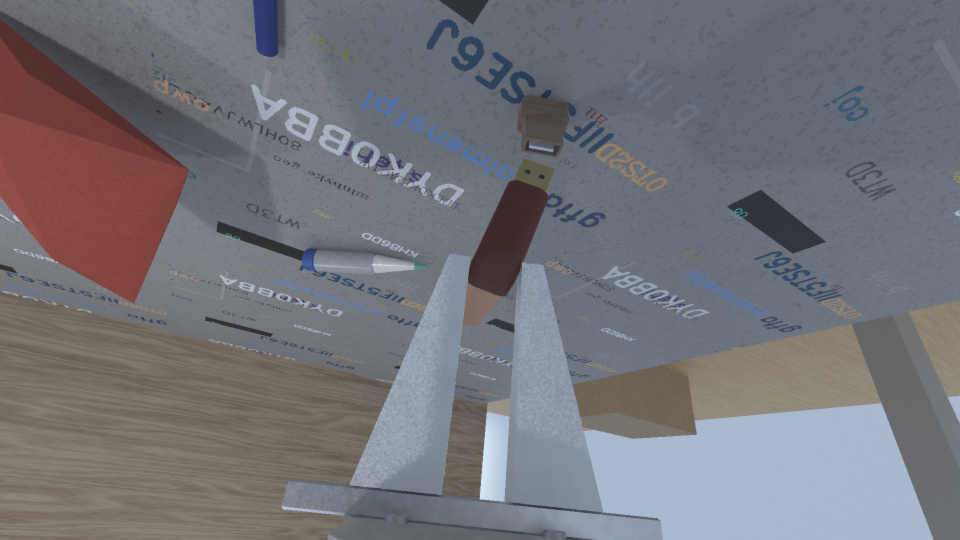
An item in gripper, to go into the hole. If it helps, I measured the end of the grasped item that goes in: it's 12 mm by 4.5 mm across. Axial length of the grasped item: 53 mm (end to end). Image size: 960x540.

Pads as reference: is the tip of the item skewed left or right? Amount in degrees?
16 degrees right
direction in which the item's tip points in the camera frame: [0.37, -0.82, 0.44]
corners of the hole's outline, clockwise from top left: x=527, y=140, x=560, y=146, x=555, y=156, x=524, y=150
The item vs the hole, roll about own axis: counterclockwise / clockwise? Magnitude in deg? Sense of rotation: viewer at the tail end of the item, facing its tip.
4 degrees counterclockwise
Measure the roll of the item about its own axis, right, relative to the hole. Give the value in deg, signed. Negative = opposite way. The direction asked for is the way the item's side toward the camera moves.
-4
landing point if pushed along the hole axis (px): x=539, y=145
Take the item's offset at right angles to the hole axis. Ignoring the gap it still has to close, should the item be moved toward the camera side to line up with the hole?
No
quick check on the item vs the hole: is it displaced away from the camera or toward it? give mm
toward the camera, 1.6 mm
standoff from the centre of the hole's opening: 0.0114 m
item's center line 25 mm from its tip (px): x=516, y=218
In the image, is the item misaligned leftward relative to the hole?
Yes
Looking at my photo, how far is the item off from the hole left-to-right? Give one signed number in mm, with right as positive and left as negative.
-1.1 mm
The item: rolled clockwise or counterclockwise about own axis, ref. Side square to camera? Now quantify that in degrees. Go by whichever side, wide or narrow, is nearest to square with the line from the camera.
5 degrees counterclockwise
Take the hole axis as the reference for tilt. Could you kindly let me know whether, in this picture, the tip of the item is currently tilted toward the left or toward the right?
The tip is tilted toward the right.
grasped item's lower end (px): x=538, y=167
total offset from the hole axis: 0.0020 m
